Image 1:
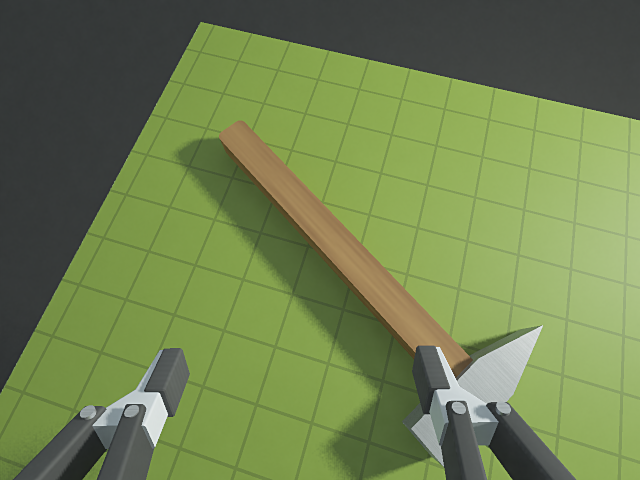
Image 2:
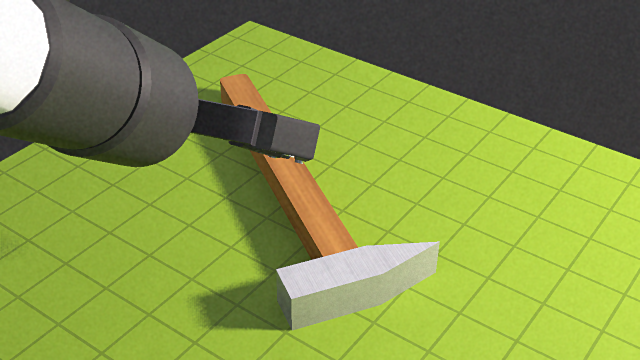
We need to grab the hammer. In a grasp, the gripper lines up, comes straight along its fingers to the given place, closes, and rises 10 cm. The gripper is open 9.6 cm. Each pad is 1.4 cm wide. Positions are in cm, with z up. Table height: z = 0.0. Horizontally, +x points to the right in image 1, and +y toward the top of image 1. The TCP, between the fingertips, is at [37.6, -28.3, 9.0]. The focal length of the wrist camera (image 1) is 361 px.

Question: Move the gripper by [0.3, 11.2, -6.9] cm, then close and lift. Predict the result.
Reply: It slips out of the fingers as they lift.
